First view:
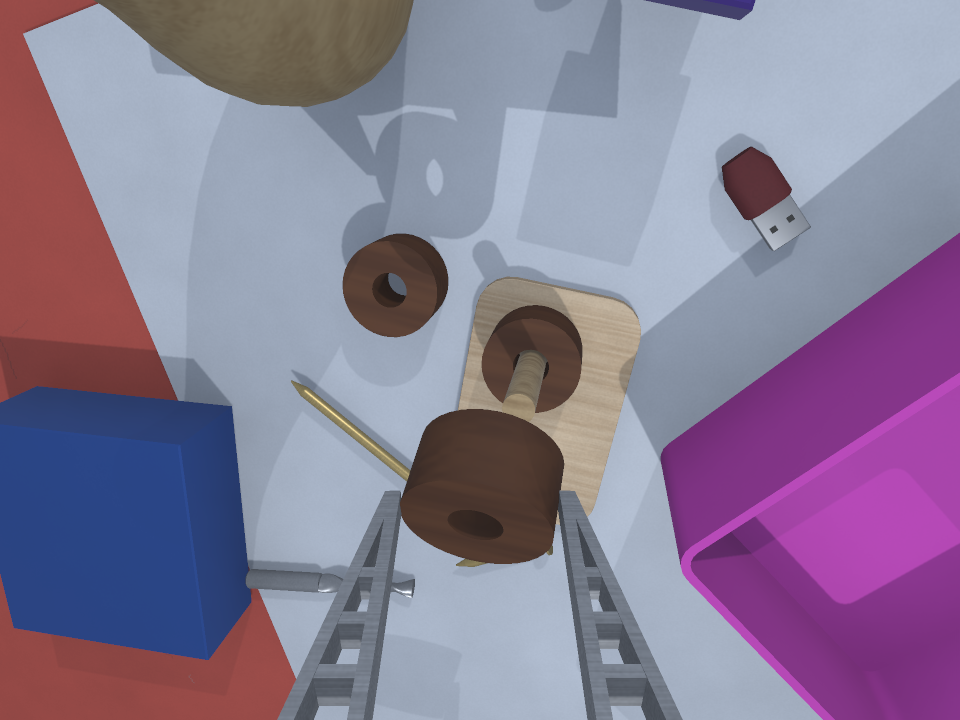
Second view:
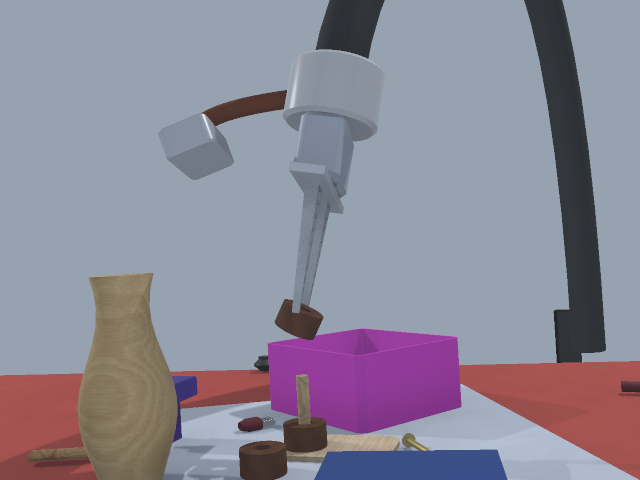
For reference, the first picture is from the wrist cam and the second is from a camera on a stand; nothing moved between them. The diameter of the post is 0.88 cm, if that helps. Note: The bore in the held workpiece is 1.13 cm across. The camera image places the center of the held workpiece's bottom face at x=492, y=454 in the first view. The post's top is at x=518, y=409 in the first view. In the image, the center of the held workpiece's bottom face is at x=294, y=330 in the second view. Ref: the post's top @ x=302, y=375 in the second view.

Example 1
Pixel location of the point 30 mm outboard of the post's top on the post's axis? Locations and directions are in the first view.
x=503, y=462
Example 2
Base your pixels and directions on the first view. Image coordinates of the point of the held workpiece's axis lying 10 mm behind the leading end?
x=482, y=494
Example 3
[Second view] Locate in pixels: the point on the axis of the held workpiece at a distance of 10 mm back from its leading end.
x=299, y=317
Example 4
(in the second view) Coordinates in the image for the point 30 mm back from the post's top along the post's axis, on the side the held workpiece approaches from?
x=299, y=334
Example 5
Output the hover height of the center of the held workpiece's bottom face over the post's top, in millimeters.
33.2
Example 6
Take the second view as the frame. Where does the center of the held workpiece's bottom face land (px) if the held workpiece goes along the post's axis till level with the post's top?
x=296, y=376
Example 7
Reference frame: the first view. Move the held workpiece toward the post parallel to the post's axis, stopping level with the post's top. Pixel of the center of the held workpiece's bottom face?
x=511, y=396
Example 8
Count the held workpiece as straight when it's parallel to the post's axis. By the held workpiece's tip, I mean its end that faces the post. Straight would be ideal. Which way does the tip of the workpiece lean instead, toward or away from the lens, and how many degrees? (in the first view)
Toward the lens, 27°
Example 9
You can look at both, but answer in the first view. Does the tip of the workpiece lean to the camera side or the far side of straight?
It leans to the camera side, by 27°.
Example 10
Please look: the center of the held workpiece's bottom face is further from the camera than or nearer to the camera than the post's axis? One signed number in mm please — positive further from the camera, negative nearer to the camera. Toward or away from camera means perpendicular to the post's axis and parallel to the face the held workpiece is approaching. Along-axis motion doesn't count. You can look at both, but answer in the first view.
-2.8
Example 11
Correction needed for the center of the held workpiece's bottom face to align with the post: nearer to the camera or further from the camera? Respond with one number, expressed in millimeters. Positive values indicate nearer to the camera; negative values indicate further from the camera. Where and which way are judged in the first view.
-2.8
